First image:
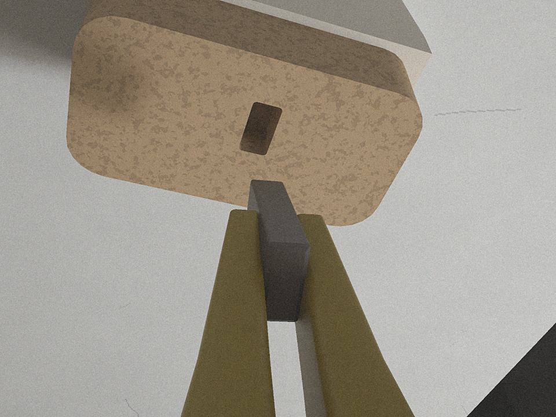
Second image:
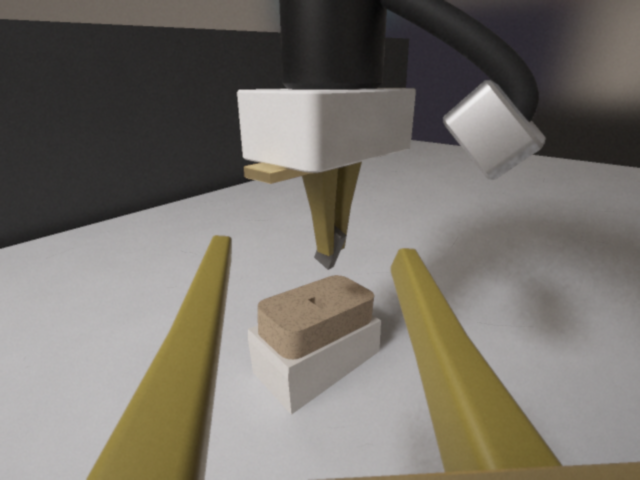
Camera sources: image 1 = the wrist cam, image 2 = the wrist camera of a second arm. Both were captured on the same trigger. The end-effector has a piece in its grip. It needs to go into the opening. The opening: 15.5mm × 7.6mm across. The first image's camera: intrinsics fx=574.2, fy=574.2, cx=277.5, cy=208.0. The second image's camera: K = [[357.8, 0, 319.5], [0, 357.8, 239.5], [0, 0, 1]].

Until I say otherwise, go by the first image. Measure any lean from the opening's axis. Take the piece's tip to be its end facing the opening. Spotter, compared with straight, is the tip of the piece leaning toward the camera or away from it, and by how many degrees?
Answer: Away from the camera, 20.1°
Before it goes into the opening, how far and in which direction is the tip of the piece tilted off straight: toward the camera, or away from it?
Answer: 20.1° away from the camera
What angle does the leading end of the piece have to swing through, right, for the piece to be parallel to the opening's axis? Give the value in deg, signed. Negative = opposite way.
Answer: 6.8
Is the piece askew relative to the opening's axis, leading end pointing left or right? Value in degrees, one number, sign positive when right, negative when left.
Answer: -6.8
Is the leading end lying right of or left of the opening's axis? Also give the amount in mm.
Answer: 0.8 mm right
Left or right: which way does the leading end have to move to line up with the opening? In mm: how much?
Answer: 0.8 mm left
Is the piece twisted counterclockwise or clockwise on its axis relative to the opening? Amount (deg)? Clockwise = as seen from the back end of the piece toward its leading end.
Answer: 8.1° counterclockwise
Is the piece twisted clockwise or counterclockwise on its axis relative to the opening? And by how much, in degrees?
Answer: 8.1° counterclockwise
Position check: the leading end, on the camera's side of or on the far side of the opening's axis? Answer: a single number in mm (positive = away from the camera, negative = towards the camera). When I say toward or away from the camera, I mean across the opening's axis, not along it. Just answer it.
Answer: -2.9
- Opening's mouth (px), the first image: x=260, y=129
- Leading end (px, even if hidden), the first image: x=262, y=212
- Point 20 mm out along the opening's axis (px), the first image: x=259, y=180
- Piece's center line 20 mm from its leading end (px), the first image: x=275, y=256
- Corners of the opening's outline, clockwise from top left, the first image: x=253, y=101, x=283, y=108, x=265, y=156, x=237, y=149
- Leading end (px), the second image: x=323, y=262
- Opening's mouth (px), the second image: x=318, y=302
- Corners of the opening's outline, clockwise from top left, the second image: x=307, y=299, x=315, y=296, x=328, y=305, x=320, y=308
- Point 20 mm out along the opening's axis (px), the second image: x=319, y=278
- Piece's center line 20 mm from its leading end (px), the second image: x=331, y=241
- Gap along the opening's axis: 33.7 mm
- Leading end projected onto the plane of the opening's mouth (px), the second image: x=320, y=304
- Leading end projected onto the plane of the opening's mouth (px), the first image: x=263, y=120
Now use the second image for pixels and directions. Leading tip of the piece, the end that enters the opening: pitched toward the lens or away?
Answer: Away
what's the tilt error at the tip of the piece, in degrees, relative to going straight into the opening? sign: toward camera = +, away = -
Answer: -16.8°
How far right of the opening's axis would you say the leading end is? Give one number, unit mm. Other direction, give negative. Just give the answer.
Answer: 2.0
